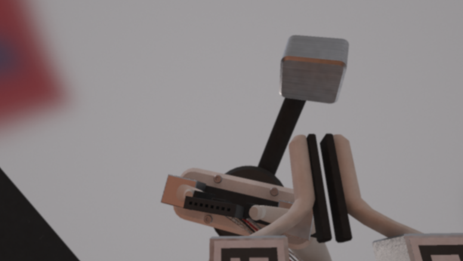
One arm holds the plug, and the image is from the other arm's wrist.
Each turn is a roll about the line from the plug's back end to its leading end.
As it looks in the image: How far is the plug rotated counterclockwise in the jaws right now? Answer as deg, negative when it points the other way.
4.0

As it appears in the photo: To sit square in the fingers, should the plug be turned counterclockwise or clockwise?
Clockwise

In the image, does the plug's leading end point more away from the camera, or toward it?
Toward

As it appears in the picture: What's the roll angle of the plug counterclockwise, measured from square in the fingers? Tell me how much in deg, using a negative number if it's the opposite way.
4.0

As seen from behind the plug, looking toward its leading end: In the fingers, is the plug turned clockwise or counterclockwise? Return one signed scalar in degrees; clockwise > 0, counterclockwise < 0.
4.0
